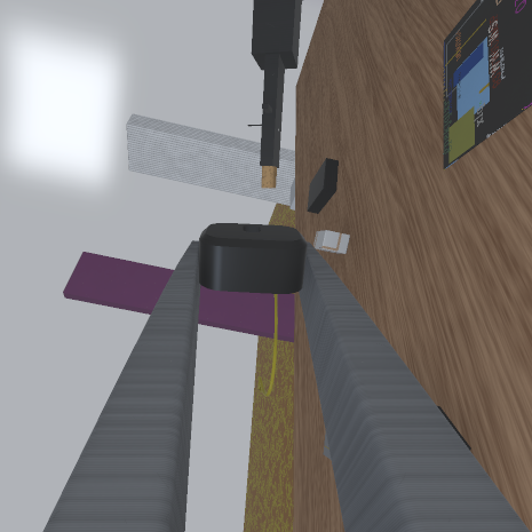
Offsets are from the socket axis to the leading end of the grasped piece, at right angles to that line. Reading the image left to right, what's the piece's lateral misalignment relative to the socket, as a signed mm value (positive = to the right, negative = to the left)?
+4 mm

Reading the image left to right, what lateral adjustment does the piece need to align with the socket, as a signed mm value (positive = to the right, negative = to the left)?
-4 mm

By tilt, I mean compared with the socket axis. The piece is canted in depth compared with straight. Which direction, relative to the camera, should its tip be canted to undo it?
Away from the camera
